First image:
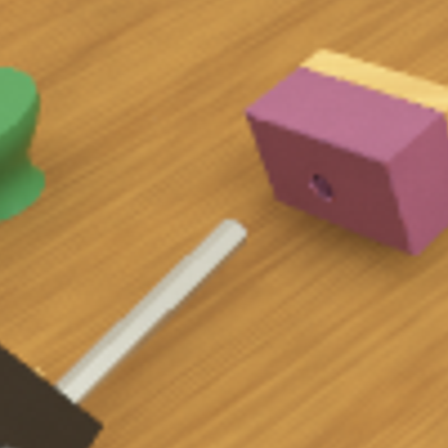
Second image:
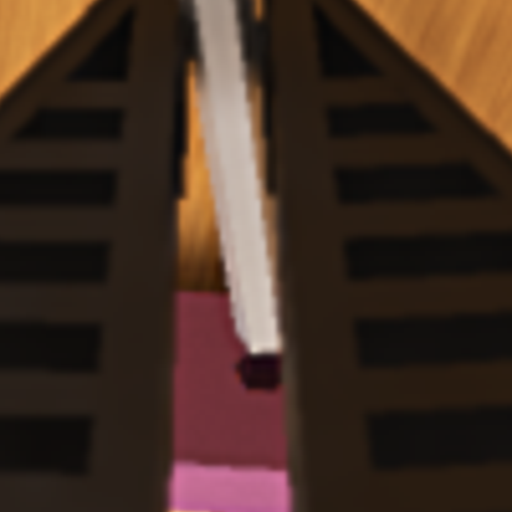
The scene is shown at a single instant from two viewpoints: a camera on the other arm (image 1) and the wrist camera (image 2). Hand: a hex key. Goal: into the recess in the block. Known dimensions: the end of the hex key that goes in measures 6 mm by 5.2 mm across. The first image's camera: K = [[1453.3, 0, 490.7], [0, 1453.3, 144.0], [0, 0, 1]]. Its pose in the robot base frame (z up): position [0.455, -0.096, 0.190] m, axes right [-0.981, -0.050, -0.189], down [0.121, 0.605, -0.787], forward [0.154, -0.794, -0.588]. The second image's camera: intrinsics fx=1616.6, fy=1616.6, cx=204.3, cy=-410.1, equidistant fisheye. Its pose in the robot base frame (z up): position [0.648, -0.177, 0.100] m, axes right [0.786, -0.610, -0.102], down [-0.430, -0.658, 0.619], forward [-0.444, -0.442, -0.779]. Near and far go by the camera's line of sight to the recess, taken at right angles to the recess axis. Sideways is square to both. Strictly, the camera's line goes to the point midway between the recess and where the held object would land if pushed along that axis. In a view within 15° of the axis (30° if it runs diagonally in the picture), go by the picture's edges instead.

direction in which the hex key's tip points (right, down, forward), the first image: [0.56, -0.61, 0.57]

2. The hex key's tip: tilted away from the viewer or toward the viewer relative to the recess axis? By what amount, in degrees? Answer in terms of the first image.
away, 1°

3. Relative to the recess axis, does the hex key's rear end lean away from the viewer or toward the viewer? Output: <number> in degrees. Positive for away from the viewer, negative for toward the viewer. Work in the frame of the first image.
-1

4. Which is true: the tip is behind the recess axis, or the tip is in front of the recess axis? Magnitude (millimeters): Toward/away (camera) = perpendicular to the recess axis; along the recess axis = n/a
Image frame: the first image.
in front, 2.5 mm

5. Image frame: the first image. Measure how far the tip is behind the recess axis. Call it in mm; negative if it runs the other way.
-2.5
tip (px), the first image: (237, 229)
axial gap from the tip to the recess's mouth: 20.8 mm
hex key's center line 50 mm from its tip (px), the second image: (225, 54)

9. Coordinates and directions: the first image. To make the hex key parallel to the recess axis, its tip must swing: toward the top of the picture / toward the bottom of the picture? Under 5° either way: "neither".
neither
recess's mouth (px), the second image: (262, 367)
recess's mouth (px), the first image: (321, 187)
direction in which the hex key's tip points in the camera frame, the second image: [0.09, 0.81, 0.58]
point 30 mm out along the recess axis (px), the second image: (259, 252)
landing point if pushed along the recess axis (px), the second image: (266, 405)
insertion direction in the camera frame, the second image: [0.04, 0.79, 0.62]
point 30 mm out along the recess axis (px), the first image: (214, 279)
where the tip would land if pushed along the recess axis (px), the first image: (311, 166)
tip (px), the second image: (265, 332)
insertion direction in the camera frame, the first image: [0.61, -0.56, 0.56]

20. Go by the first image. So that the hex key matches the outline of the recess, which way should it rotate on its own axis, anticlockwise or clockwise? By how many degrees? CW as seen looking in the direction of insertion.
clockwise, 6°
